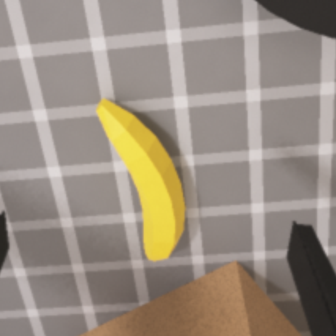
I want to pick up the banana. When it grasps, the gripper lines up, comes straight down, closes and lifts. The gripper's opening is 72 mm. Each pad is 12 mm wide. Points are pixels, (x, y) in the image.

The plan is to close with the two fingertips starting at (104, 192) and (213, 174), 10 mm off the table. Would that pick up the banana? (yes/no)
yes
